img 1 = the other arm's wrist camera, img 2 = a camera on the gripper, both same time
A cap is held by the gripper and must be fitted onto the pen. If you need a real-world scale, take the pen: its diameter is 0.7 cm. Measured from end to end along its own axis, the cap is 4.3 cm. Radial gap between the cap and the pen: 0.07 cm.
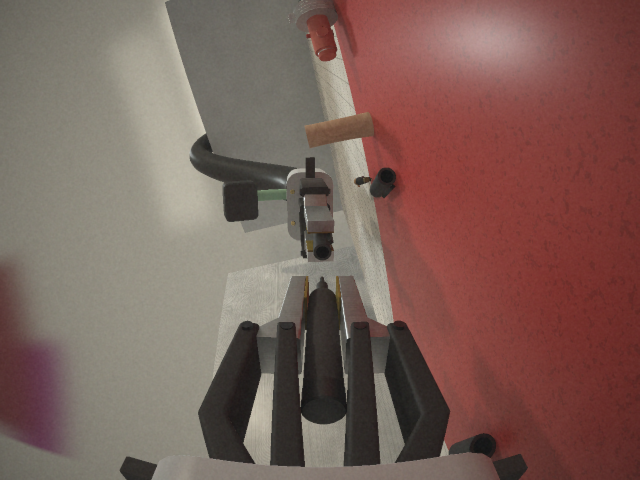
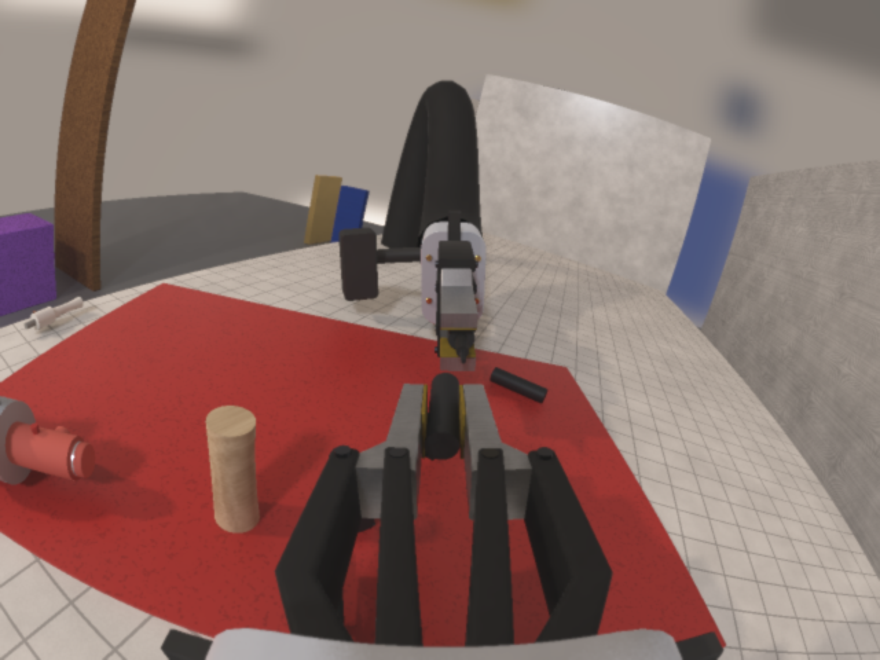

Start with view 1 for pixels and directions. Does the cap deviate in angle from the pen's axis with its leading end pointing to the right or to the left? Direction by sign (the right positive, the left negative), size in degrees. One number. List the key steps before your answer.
Leading end at (322, 252)
30 mm back along its center line: (321, 236)
If it were straight, that would be at (322, 237)
The difference has a component of 1.0 px to the left
At about 1.36 px/mm, that's 1.0 / 1.36 = 0.7 mm
Its rear end leans asin(0.7 / 30) = 1° that way, so its leading end points to the right
So: 1
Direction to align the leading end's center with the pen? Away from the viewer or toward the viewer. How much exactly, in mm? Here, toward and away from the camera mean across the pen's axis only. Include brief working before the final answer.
View 1: leading end at (322, 252), pen at (322, 278)
View 2: leading end at (445, 384), pen at (463, 361)
Let g be the gap along the axis, d the offset away from view 1's camera, and s the offset to the right in view 1
s ≈ 0.6 mm
In view 1 it looks 16.6 mm out along the axis: 0.43 g - 0.9 d = 16.6
In view 2 it looks 9.0 mm out along the axis: 0.46 g + 0.12 d + 0.88 s = 9.0
Solving: g = 20.7 mm, d = -8.6 mm
So: Away, 8.6 mm
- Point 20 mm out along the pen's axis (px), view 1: (321, 264)
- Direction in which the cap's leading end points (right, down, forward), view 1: [0.02, 0.35, -0.94]
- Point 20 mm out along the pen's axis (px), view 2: (465, 383)
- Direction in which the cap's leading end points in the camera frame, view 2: [0.04, -0.37, 0.93]
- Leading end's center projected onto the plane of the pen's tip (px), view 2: (445, 362)
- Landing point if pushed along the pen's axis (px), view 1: (322, 264)
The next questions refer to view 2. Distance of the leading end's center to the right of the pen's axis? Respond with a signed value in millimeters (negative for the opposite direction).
-8.6
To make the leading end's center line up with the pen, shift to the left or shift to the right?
Right
